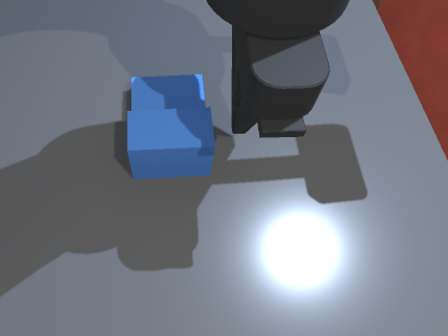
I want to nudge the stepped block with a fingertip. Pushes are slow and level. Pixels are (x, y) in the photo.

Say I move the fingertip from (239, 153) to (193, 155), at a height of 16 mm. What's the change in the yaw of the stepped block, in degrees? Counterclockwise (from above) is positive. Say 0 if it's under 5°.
-11
